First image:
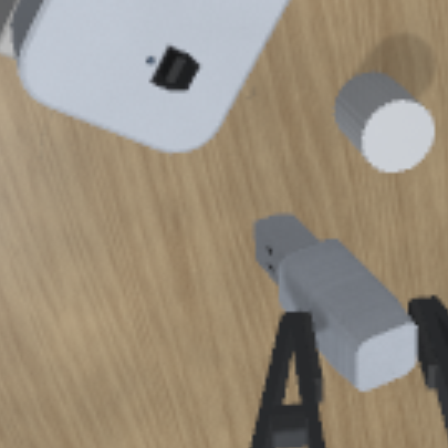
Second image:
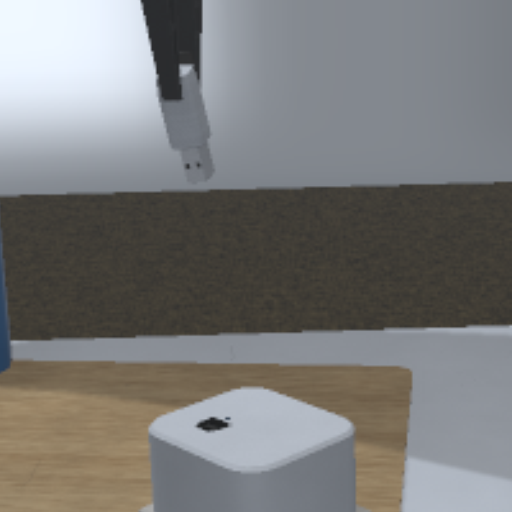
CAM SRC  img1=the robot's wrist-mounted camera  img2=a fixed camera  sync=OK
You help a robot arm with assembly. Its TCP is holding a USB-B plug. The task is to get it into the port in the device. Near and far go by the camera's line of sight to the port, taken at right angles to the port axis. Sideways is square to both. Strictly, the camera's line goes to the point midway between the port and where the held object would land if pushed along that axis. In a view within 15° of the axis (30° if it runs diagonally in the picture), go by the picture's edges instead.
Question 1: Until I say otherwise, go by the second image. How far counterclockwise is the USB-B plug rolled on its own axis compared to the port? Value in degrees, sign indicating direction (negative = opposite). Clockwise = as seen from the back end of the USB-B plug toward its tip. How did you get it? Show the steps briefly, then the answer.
Across its tip, its midline runs from (187, 179) to (212, 176)
Matched to the port, that would run from (191, 175) to (208, 179)
So it's rolled about 35° counterclockwise
Final answer: 35

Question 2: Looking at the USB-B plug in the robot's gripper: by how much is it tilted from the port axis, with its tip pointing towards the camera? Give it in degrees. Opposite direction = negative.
-9

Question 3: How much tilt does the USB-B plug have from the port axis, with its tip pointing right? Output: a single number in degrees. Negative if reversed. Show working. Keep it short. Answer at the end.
Tip at (200, 177)
20 mm back along its center line: (185, 118)
If it were straight, that would be at (196, 114)
The difference has a component of 11.6 px left
At about 3.28 px/mm, that's 11.6 / 3.28 = 3.5 mm
Its back end leans asin(3.5 / 20) = 10° that way, so its tip points right
Final answer: 10

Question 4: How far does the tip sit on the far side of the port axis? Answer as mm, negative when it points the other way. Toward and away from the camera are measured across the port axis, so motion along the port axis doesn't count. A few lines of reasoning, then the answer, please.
The second image: tip at (200, 177), port at (212, 425)
The first image: tip at (273, 233), port at (176, 71)
Let g be the gap along the axis, d the offset away from the second image's camera, and s the offset to the right in the second image
s ≈ -0.1 mm
In the second image it looks 76.8 mm out along the axis: 0.92 g + 0.39 d = 76.8
In the first image it looks -0.3 mm across the axis (right is positive): -0.99 d + 0.11 s = -0.3
Solving: g = 83.4 mm, d = 0.3 mm
Final answer: 0.3
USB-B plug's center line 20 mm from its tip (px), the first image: (334, 300)
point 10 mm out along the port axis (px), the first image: (185, 85)
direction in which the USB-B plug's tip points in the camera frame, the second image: [0.18, 0.87, 0.45]
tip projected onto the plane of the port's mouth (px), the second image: (211, 424)
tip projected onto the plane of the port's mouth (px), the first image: (175, 72)

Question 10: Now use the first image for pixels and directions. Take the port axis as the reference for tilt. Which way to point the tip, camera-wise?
Away from the camera.

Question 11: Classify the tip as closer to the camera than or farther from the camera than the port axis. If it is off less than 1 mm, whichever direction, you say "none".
none
